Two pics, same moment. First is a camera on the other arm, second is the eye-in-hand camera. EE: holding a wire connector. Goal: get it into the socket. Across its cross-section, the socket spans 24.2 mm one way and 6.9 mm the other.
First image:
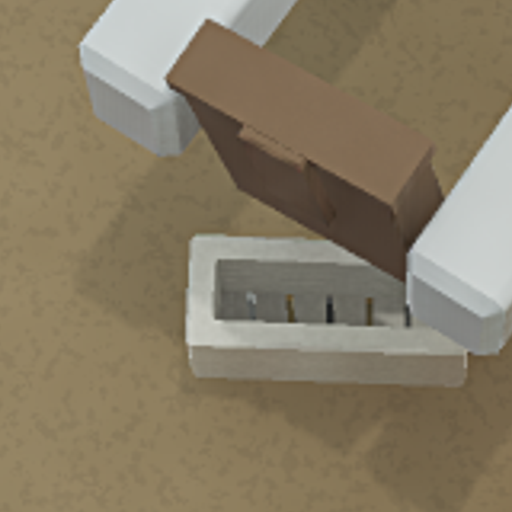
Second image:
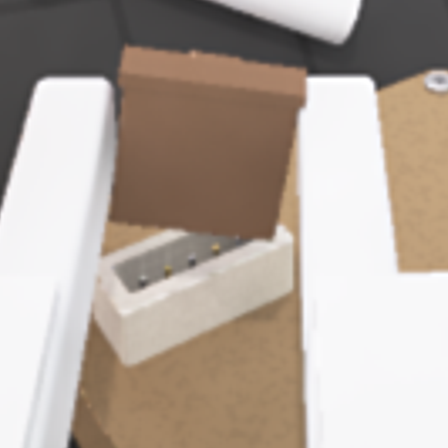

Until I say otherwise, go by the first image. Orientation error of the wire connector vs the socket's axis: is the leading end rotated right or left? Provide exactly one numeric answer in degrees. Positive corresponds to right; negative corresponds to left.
+10

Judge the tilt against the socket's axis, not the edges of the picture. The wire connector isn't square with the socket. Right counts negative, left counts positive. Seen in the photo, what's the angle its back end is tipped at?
10°

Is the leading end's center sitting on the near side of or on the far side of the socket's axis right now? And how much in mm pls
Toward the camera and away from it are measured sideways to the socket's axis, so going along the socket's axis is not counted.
4.5 mm to the far side

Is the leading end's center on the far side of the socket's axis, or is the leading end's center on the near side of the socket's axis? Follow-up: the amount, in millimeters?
4.5 mm to the far side

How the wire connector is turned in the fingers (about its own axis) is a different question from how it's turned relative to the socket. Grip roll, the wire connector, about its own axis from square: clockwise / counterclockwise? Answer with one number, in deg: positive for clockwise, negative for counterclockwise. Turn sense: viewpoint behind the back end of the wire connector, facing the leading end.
0
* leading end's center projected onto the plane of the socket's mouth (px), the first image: (348, 253)
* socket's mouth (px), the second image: (191, 249)
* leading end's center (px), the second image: (192, 219)
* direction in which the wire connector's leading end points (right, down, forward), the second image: [-0.15, 0.90, 0.42]
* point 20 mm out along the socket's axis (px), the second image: (185, 146)
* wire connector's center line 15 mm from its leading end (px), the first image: (319, 154)

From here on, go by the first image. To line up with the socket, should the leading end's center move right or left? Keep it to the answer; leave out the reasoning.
left
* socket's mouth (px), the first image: (329, 293)

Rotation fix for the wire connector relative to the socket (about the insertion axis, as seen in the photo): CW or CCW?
CCW

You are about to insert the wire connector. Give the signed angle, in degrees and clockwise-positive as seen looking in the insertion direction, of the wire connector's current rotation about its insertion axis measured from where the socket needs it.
+32°
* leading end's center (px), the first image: (348, 215)
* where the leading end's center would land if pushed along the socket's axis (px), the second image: (195, 273)

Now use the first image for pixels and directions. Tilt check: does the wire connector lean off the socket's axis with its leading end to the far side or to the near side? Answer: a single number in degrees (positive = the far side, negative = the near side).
-1
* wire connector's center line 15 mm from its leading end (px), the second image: (205, 132)
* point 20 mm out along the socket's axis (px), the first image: (326, 222)
